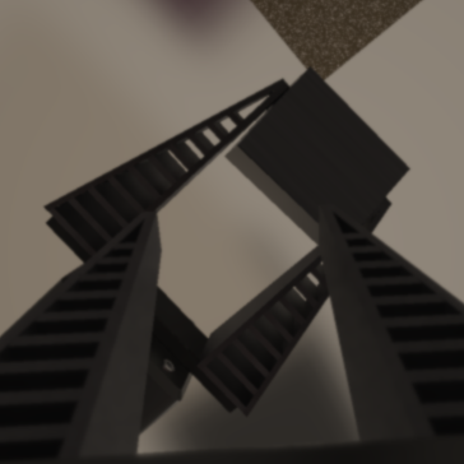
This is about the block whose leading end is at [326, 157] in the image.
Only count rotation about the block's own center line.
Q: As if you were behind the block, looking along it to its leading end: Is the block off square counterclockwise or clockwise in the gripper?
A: Clockwise
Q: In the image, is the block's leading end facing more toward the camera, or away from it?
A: Toward
